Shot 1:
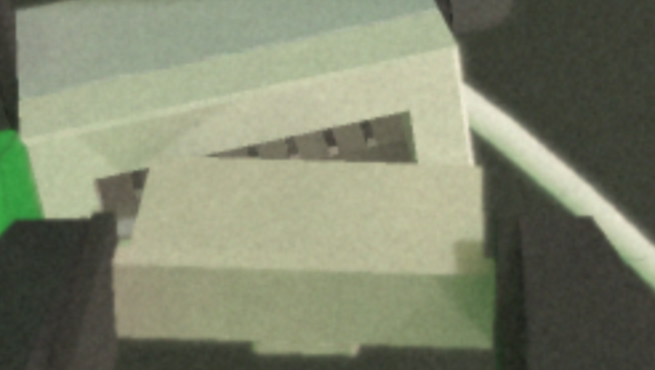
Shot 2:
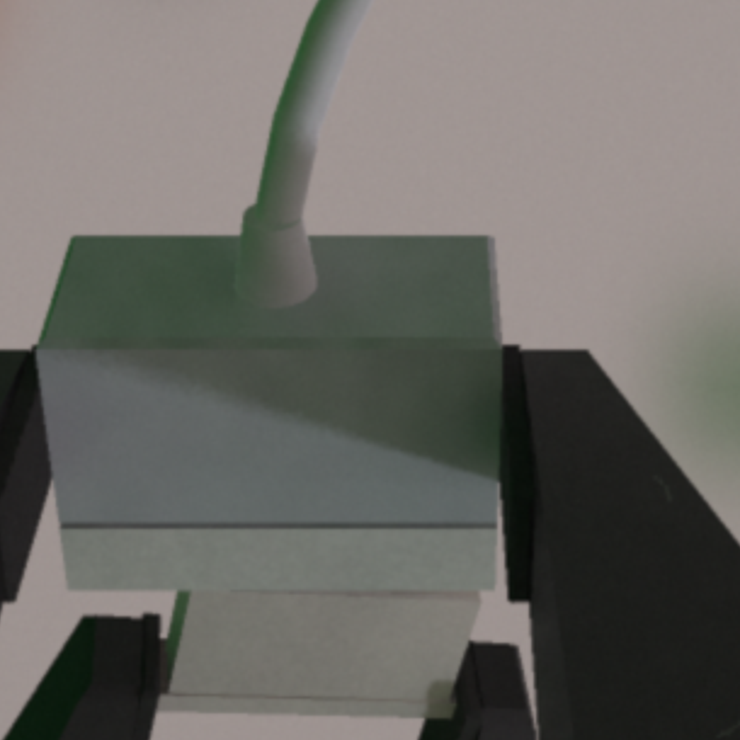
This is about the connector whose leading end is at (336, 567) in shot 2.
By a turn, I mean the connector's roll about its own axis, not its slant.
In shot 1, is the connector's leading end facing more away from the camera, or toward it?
Away
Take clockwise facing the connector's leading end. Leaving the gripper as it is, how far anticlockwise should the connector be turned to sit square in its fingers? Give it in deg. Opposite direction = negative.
-2
